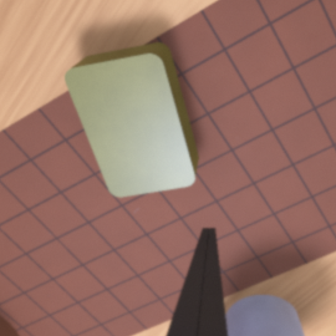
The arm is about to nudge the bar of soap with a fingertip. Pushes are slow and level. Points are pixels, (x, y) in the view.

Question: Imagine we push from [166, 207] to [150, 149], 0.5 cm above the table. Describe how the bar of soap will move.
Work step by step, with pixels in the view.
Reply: In the view, it goes mostly up.
The center of mass is at [138, 122]. Projected to the push's height, it's at [141, 117].
The push's line passes through the center of mass.
Pushing up, through the center of mass, slides it with almost no turn.
Answer: It slides along with almost no turn.
